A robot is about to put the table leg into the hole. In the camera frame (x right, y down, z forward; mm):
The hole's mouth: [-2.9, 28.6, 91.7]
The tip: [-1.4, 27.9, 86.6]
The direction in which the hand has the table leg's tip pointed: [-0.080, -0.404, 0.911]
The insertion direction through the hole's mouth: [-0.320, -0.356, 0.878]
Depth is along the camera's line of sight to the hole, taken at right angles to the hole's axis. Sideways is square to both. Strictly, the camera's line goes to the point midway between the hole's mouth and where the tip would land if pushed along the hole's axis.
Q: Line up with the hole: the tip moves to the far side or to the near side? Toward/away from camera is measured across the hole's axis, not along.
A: far side

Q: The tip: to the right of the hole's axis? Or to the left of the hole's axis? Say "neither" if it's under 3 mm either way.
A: neither

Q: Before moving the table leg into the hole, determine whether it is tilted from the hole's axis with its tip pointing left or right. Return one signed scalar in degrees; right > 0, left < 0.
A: 14
